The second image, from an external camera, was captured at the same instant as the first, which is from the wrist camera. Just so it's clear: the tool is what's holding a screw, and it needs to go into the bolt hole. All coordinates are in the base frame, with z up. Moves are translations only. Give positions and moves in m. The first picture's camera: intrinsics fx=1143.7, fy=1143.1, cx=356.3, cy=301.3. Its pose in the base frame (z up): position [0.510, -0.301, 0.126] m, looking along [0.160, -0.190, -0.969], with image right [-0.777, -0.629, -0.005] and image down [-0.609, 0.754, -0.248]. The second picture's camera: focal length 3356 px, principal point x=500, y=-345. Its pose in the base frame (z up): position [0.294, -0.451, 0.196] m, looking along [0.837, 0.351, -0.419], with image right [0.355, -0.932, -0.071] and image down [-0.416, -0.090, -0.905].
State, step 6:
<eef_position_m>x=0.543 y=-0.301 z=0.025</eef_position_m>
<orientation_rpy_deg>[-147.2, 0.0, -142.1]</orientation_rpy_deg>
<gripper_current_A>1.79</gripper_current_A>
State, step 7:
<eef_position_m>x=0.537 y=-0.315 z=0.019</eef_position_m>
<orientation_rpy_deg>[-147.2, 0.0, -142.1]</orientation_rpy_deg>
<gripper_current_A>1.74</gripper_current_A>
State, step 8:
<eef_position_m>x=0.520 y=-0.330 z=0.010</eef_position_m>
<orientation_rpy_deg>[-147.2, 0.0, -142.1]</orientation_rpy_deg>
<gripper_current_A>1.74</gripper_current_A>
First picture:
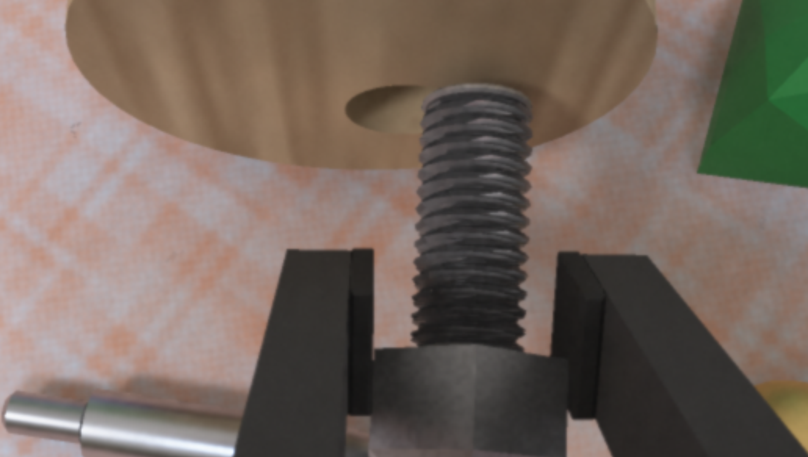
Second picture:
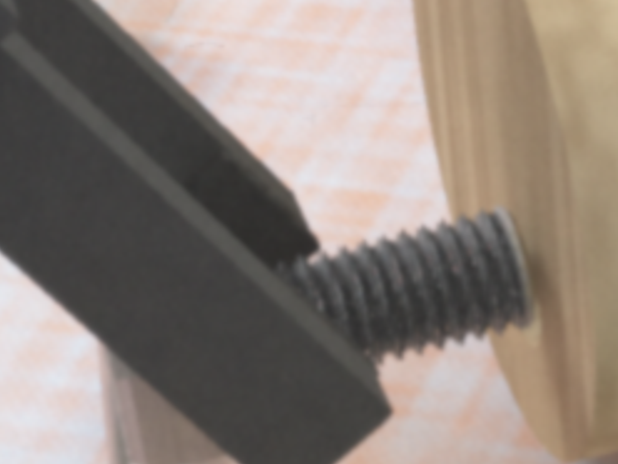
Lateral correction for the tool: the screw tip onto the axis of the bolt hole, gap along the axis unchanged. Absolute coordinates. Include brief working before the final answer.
Now at x=0.520 y=-0.330 z=0.010
Move by x=0.006 y=0.005 z=-0.007
x: 0.520 + 0.006 = 0.526
y: -0.330 + 0.005 = -0.325
z: 0.010 - 0.007 = 0.003
Answer: x=0.526 y=-0.325 z=0.003

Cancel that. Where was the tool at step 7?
x=0.537 y=-0.315 z=0.019

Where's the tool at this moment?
x=0.520 y=-0.330 z=0.010

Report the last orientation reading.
[-147.2, 0.0, -142.1]
